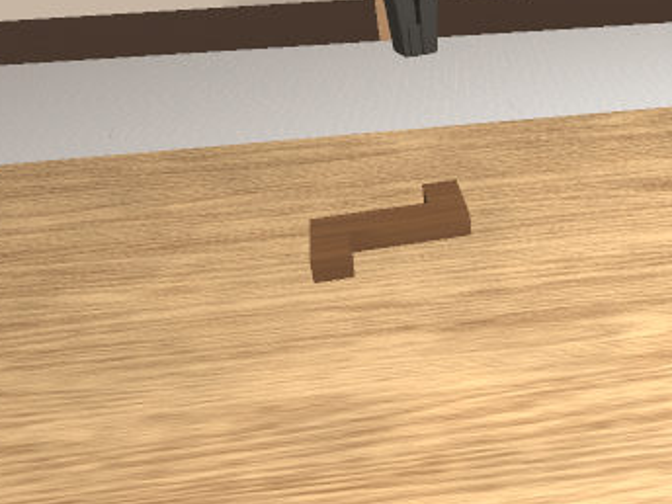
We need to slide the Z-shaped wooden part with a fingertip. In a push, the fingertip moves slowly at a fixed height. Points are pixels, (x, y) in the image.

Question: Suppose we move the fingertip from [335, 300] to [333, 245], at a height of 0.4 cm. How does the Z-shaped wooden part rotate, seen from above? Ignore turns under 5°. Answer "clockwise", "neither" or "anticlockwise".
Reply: clockwise

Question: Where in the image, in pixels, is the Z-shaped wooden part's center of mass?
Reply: [391, 227]

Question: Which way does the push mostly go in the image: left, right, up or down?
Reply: up
